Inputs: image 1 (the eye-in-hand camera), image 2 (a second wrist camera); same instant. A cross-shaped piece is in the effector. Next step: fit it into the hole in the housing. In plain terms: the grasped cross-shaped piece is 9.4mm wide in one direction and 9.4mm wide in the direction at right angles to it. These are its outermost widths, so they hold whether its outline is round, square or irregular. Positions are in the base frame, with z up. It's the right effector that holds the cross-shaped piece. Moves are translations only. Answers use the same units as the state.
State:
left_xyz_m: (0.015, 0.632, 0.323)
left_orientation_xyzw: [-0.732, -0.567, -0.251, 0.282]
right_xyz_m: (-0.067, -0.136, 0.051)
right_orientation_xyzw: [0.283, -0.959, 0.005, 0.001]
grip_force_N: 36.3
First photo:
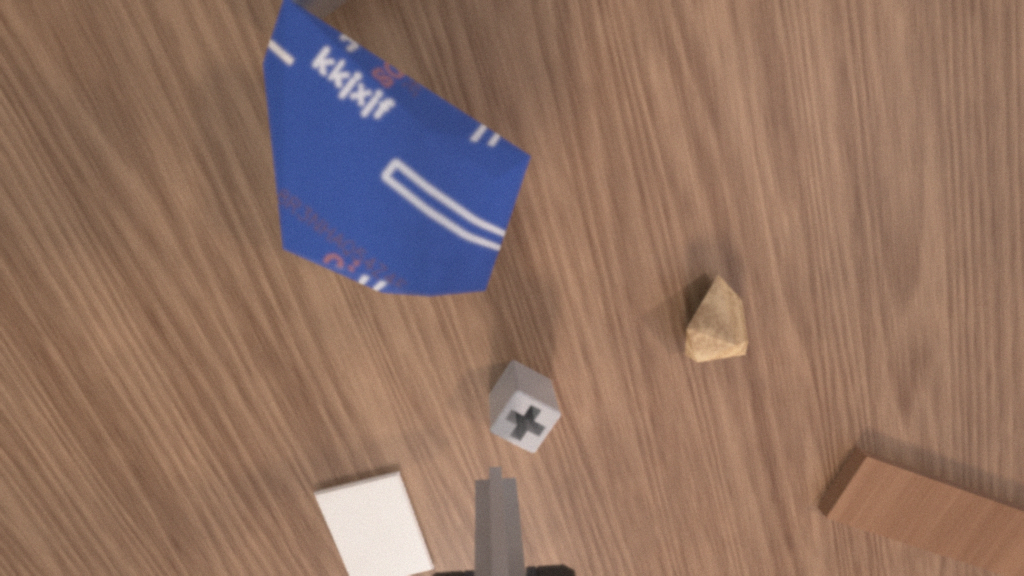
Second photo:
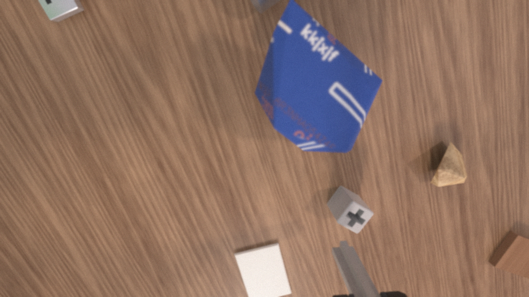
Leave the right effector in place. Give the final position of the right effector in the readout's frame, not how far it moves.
(-0.067, -0.136, 0.051)
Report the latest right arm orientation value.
[0.283, -0.959, 0.005, 0.001]
